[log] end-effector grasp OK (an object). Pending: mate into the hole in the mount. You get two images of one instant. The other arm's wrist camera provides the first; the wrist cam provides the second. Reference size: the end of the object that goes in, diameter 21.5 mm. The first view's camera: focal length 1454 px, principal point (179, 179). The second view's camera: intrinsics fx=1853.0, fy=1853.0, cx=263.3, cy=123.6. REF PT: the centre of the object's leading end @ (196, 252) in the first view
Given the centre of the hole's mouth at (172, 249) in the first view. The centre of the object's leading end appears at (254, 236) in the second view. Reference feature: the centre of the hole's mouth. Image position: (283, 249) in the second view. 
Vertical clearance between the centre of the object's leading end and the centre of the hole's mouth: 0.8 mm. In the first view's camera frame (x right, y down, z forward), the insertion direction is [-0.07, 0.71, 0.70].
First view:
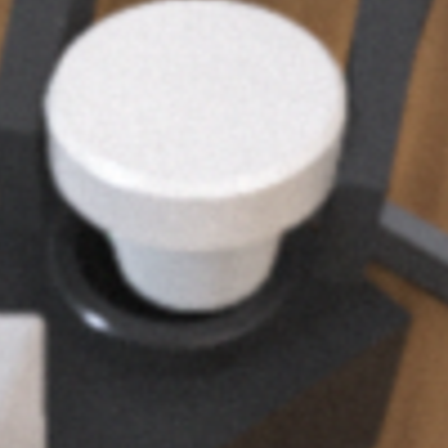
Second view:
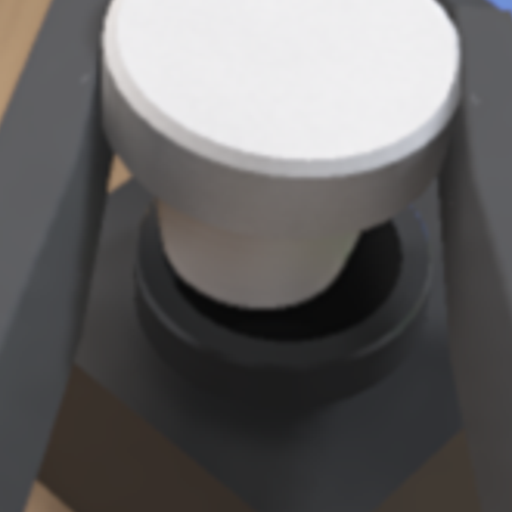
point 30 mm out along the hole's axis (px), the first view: (192, 41)
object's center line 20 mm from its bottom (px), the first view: (195, 117)
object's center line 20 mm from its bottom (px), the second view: (280, 77)
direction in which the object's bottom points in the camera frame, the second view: [-0.11, 0.71, 0.69]
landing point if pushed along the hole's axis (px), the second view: (253, 242)
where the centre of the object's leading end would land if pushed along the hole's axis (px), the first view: (195, 257)
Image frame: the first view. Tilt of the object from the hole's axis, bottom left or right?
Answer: right
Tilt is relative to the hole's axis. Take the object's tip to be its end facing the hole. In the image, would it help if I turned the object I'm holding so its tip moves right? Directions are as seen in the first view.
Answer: No
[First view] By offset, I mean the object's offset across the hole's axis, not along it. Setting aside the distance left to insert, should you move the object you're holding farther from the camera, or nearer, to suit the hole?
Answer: Farther
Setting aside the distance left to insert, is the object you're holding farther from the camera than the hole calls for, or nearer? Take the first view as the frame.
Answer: Nearer
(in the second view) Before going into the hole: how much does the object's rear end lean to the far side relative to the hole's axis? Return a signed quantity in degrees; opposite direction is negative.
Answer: 0
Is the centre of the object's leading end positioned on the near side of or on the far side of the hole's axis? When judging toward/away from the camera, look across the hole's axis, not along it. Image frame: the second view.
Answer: far side
